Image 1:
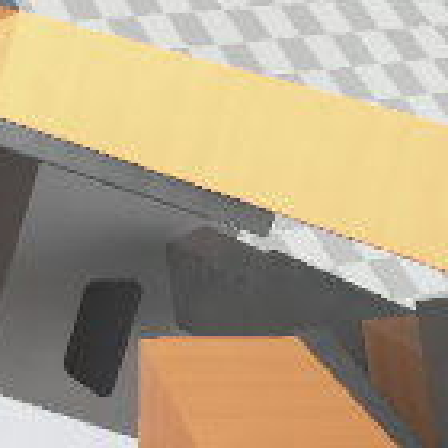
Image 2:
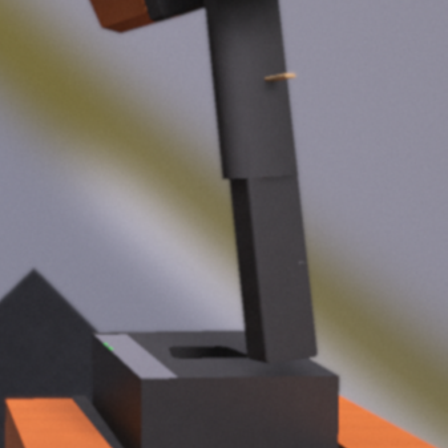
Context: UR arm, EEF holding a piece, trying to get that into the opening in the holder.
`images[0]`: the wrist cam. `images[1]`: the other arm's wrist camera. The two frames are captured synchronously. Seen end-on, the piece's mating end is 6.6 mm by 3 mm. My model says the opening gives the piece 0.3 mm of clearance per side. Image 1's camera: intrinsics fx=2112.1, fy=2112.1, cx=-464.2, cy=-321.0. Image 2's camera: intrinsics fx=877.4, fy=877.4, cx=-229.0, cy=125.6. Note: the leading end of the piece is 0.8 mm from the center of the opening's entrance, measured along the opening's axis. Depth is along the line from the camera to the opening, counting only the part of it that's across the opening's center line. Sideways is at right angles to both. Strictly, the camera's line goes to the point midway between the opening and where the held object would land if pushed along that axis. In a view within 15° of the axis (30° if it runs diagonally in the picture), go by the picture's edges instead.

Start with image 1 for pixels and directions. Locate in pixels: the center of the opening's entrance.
(101, 333)

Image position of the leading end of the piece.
(193, 281)

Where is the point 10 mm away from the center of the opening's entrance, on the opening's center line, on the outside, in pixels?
(175, 371)

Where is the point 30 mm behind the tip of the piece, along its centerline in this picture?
(376, 383)

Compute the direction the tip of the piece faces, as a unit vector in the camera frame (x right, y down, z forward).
[0.02, 0.12, 0.99]

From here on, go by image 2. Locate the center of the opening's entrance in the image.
(205, 352)

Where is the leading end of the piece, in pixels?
(279, 358)

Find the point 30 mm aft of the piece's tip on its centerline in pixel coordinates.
(245, 36)

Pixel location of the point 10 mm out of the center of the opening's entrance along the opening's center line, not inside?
(205, 250)

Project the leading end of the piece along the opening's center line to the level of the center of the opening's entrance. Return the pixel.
(279, 366)

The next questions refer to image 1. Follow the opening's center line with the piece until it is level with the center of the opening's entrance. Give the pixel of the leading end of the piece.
(186, 279)

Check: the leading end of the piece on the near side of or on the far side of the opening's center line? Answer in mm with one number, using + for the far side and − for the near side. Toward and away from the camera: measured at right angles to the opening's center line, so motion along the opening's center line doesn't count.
+3.9

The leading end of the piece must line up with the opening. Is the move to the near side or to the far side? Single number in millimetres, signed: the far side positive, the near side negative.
-3.9

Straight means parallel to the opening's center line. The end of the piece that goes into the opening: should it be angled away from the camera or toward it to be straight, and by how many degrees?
Toward the camera, 10.1°

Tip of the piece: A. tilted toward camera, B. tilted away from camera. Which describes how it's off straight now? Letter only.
B

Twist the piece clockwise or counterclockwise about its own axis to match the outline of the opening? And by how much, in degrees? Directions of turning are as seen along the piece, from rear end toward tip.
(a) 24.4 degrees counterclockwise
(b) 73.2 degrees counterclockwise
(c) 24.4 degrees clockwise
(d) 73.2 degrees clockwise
c

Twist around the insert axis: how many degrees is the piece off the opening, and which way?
24.4°, counterclockwise

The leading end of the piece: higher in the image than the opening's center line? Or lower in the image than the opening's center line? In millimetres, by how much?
Higher, 5.2 mm

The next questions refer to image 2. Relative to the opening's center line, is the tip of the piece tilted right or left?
Right
